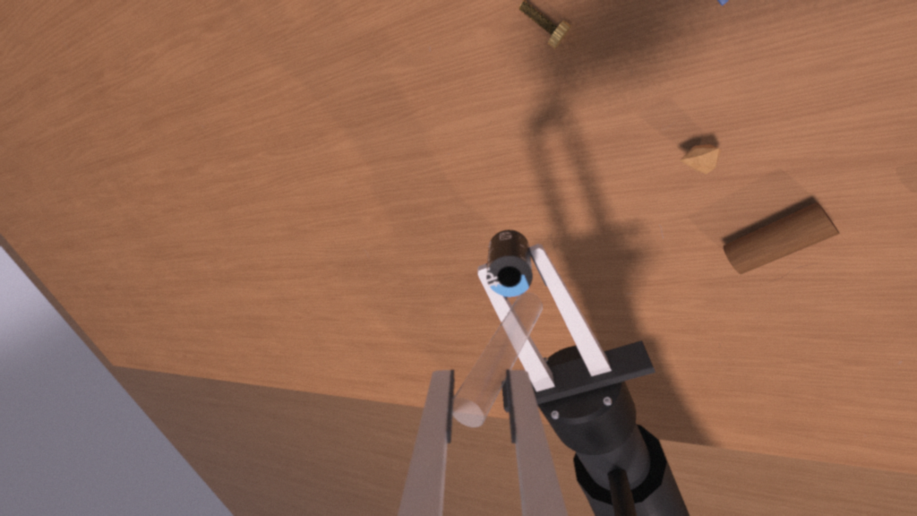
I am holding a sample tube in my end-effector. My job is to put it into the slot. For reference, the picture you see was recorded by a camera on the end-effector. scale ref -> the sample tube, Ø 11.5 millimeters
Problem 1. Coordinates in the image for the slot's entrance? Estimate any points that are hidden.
(509, 276)
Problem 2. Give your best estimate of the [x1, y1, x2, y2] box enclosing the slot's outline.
[496, 265, 521, 287]
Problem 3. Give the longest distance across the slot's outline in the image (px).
25
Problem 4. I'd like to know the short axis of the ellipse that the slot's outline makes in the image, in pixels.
22
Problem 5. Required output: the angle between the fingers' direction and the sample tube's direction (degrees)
23
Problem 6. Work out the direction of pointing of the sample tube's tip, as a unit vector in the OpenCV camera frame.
[0.43, -0.43, 0.80]
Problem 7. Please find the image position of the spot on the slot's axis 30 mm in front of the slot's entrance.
(510, 310)
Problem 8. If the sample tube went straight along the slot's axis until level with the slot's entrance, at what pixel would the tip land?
(526, 269)
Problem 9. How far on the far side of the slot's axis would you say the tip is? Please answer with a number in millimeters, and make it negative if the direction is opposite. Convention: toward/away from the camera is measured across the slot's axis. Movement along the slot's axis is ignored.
-3
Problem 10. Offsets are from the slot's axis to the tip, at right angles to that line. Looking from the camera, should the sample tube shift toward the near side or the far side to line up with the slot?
Far side
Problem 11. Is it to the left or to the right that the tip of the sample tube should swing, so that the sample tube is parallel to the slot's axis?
Left
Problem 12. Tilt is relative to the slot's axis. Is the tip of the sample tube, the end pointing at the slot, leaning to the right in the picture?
Yes
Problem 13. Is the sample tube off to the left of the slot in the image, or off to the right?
It's off to the right.
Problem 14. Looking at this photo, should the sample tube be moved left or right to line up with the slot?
It should be moved left.
